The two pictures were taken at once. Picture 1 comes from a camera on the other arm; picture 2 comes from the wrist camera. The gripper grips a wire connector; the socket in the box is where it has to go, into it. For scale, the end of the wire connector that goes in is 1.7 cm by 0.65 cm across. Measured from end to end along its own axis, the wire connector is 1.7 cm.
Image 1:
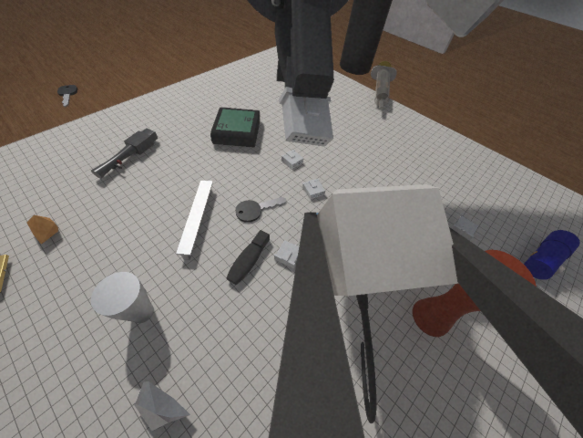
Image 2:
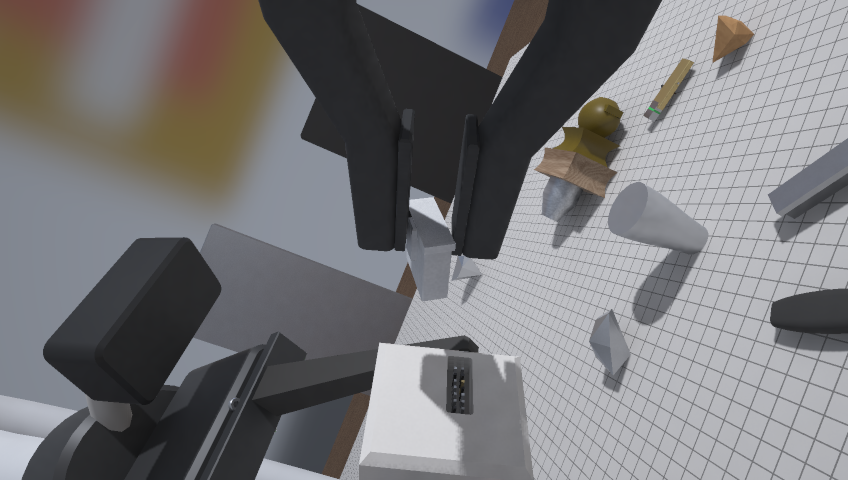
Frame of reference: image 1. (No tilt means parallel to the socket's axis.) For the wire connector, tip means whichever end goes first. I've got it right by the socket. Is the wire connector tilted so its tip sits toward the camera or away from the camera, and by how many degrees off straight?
Tip away from the camera, 2°

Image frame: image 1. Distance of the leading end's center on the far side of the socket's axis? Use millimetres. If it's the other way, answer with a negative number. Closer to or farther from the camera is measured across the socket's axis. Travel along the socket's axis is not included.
-15.4

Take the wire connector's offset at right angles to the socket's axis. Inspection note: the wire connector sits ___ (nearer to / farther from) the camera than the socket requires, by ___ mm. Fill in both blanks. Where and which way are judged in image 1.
Nearer to, 15.4 mm

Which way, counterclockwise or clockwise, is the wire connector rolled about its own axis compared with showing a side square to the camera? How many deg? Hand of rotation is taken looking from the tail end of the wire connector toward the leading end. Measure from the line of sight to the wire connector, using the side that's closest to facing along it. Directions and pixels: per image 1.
32° counterclockwise

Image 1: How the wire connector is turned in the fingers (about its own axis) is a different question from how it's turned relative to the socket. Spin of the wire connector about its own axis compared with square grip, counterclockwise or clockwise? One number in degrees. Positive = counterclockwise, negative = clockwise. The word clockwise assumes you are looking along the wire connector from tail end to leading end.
17

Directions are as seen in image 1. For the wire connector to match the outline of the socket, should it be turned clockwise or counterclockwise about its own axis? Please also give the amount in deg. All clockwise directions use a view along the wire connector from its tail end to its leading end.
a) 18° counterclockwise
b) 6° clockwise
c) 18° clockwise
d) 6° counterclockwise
c
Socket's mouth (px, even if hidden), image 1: [347, 207]
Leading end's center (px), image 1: [309, 140]
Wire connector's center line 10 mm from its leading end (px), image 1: [306, 115]
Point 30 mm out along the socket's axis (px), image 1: [336, 139]
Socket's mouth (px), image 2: [459, 383]
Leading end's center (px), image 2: [426, 276]
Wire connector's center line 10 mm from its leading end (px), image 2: [427, 245]
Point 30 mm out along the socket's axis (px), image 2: [477, 302]
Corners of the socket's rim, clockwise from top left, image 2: [447, 355], [472, 358], [473, 415], [446, 412]
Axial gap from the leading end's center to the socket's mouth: 22.8 mm
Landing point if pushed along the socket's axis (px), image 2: [419, 336]
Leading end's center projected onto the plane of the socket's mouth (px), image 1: [318, 199]

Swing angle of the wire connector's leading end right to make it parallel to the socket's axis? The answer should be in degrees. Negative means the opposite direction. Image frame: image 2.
-3

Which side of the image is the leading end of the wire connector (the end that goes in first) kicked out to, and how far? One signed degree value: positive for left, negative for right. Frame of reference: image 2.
-3°
